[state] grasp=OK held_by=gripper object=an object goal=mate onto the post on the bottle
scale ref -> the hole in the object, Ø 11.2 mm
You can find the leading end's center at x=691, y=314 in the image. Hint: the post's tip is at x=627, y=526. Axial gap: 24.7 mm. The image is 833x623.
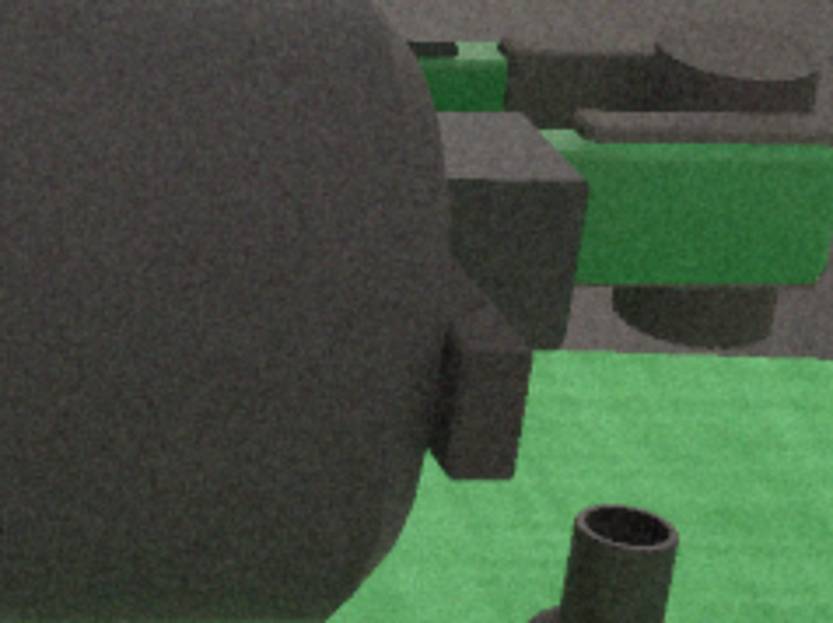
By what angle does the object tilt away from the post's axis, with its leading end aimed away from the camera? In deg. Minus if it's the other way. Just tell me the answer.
1
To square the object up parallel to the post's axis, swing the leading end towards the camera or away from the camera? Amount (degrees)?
Towards, 1 degree
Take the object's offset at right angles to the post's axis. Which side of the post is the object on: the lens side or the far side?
the lens side
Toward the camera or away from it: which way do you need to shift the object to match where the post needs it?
Away
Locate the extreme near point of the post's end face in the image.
x=623, y=548
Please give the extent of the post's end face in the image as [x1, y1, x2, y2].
[574, 502, 679, 550]
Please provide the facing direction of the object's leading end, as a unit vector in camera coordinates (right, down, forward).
[-0.06, 0.92, 0.38]
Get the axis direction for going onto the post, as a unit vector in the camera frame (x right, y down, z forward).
[-0.07, 0.93, 0.36]
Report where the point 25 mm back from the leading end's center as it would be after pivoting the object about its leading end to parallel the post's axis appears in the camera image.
x=734, y=76
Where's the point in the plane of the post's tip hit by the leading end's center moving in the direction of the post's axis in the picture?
x=650, y=539
